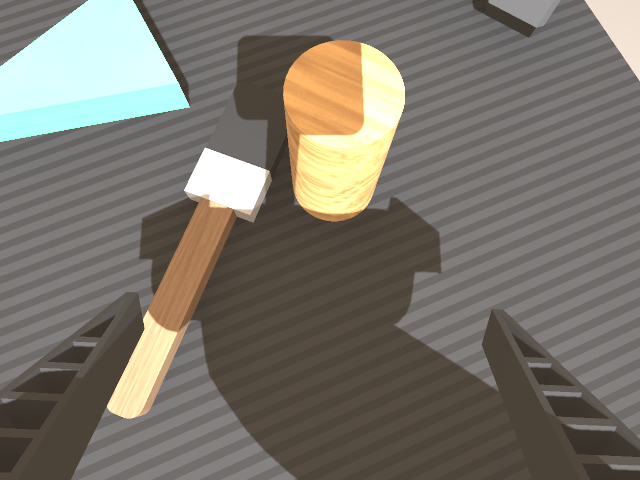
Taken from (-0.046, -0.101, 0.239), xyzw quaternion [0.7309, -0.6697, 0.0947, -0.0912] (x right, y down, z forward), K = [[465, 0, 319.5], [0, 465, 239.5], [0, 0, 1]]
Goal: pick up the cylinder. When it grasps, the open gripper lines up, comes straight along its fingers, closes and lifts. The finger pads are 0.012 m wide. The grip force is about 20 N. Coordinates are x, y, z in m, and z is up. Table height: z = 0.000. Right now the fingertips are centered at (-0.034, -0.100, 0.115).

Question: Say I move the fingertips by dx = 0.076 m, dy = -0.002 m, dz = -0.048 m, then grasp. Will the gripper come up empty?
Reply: No.

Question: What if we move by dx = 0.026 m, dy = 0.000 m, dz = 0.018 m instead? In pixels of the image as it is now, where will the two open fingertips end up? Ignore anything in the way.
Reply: (134, 194) and (513, 212)

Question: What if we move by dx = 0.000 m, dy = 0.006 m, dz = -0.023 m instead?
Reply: (149, 317) and (442, 331)

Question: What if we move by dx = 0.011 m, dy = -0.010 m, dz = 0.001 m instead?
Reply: (186, 271) and (525, 287)

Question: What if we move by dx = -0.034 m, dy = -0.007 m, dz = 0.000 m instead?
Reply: (143, 454) and (516, 471)
